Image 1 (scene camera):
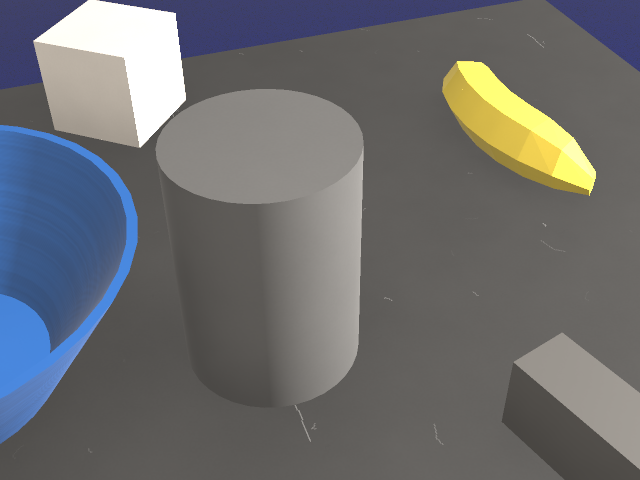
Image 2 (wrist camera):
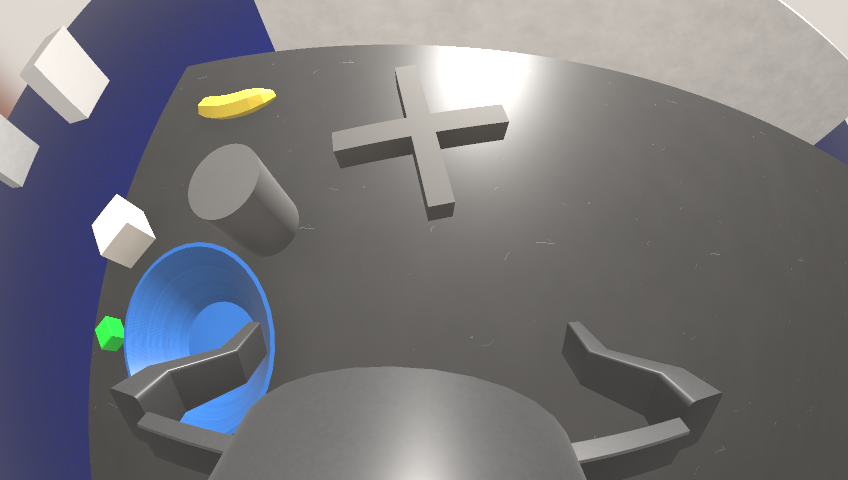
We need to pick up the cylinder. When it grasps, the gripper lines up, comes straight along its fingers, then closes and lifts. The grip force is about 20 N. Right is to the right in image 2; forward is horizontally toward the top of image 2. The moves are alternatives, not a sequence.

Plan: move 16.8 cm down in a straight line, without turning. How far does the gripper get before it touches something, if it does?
About 16.0 cm

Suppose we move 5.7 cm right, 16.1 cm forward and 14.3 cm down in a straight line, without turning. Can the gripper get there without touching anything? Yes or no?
No

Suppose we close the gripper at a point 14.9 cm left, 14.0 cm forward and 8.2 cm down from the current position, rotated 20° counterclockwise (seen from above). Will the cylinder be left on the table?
Yes.

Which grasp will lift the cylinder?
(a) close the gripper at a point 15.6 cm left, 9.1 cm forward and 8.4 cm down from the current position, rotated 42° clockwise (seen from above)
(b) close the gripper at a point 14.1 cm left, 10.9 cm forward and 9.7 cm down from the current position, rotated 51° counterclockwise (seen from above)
(b)

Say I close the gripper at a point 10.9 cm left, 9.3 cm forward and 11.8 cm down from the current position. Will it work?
No.

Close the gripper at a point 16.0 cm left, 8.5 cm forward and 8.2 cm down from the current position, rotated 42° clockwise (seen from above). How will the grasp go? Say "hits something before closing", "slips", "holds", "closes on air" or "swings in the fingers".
slips

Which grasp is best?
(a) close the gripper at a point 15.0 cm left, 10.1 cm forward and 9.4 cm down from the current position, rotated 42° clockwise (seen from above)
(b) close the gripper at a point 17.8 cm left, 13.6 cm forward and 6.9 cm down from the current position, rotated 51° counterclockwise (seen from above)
(a)

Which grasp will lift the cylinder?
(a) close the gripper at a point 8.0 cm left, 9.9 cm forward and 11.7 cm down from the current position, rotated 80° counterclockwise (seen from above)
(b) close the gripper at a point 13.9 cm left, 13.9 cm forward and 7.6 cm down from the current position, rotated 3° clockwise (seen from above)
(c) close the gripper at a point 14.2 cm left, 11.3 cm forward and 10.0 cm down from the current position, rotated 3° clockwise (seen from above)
(c)
